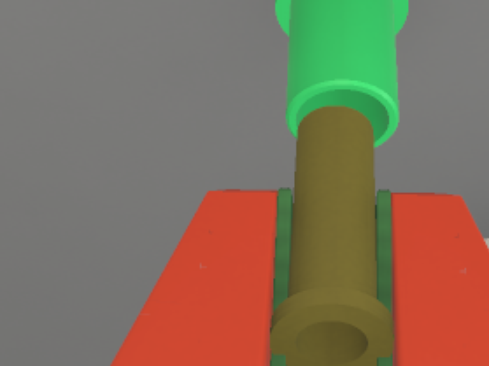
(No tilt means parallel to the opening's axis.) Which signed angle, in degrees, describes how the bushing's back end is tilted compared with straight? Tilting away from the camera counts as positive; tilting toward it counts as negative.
-7.0°

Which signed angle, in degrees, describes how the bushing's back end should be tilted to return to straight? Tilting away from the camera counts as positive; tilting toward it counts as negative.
+7.0°

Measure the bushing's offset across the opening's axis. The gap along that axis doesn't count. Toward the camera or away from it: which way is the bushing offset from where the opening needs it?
Toward

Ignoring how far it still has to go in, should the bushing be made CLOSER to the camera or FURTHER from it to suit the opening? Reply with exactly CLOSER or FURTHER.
FURTHER

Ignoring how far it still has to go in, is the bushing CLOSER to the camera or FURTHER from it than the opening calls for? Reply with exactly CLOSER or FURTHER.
CLOSER

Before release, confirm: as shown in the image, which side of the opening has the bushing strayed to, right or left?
Left
